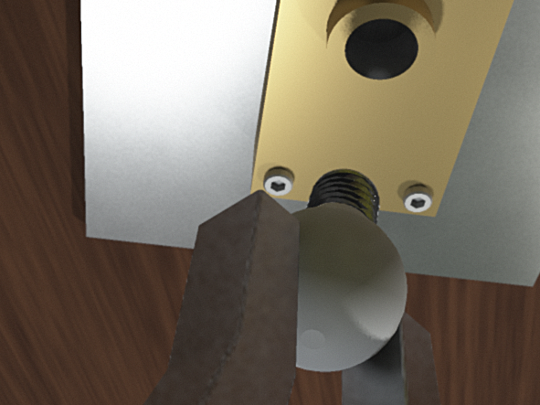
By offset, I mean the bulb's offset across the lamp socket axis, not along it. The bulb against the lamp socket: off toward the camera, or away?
away
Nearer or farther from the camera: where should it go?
nearer
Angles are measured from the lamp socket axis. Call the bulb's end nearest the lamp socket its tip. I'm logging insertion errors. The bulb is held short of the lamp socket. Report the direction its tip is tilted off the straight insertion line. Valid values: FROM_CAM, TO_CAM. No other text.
FROM_CAM
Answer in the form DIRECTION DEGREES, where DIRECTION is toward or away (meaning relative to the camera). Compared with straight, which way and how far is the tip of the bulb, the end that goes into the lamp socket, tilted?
away 14.5
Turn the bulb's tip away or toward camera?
toward
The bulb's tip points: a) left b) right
b
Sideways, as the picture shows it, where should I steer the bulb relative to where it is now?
Further right
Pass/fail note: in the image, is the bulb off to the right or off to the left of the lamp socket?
Off to the left
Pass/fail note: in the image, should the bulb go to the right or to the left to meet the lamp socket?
To the right
